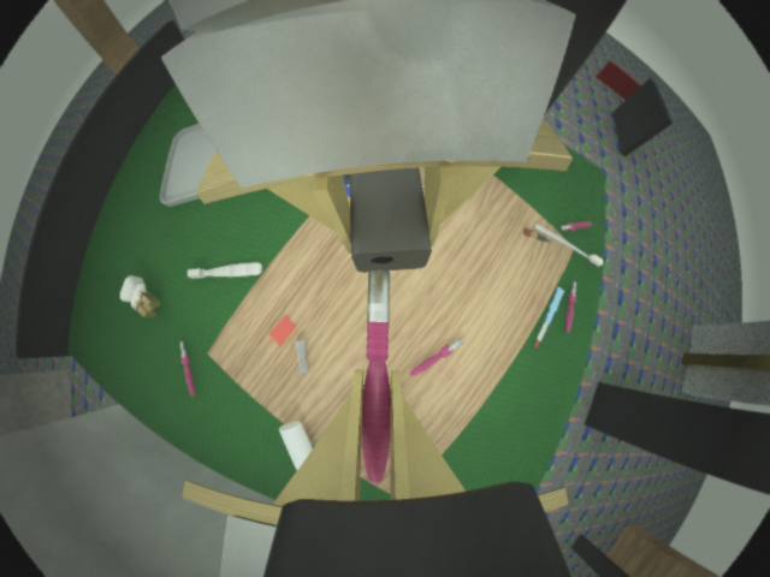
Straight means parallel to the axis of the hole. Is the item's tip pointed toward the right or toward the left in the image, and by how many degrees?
Toward the right, 4.9°

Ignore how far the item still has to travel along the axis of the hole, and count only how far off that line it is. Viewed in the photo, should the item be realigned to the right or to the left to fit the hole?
Right

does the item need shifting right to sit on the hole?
yes
